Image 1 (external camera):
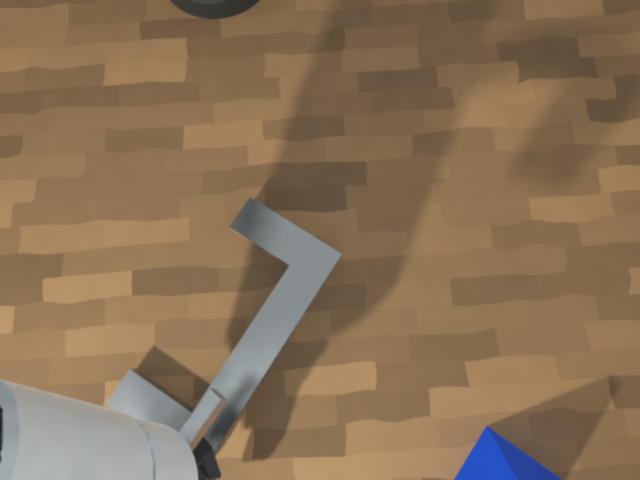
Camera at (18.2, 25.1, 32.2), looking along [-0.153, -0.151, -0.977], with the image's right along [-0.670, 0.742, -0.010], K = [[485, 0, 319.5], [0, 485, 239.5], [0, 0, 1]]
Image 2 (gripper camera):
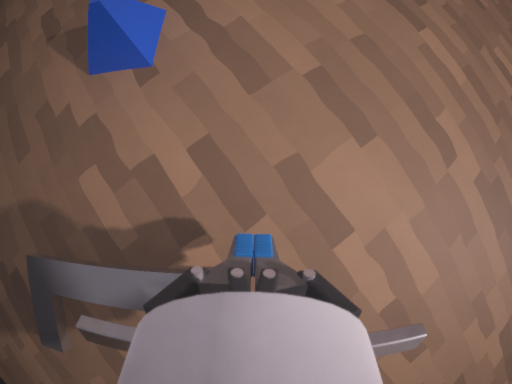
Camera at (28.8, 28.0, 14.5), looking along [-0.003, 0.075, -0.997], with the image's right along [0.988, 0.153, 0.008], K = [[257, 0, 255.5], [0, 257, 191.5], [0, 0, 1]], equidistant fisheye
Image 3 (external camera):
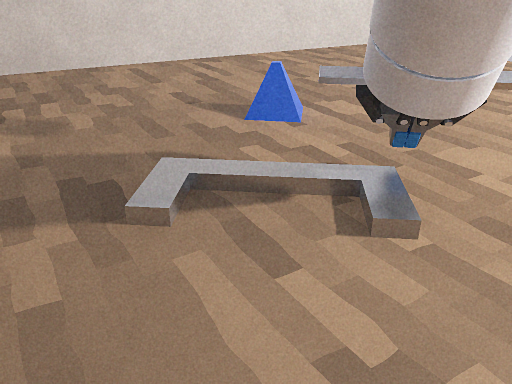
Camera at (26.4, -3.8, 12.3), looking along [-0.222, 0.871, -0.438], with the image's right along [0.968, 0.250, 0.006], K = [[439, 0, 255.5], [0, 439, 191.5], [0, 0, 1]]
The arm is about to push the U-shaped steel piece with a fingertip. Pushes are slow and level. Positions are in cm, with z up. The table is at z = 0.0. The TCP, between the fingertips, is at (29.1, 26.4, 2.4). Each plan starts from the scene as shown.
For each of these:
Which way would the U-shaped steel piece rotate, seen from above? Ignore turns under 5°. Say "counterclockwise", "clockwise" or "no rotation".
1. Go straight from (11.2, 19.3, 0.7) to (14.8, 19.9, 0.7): no rotation
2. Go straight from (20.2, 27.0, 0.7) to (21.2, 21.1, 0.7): no rotation
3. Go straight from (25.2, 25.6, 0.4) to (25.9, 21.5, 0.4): clockwise
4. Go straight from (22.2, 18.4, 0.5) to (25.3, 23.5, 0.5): counterclockwise
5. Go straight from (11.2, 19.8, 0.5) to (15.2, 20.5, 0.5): no rotation
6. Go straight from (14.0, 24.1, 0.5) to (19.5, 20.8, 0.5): counterclockwise
